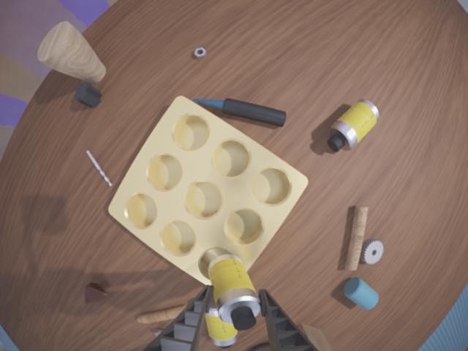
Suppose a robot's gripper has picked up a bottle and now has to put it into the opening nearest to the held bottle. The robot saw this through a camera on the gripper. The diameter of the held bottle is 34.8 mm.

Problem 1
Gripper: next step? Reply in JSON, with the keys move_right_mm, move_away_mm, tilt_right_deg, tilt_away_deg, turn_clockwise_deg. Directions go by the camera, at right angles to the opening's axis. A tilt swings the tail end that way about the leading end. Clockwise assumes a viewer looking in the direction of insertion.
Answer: {"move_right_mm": -8.3, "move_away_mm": 2.4, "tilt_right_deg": -16, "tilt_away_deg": -13, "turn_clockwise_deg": 0}

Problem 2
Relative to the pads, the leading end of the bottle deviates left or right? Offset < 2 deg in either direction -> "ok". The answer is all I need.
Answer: Left
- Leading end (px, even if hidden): (225, 267)
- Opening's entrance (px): (217, 265)
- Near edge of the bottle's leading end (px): (228, 254)
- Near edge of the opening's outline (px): (219, 249)
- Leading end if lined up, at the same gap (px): (216, 267)
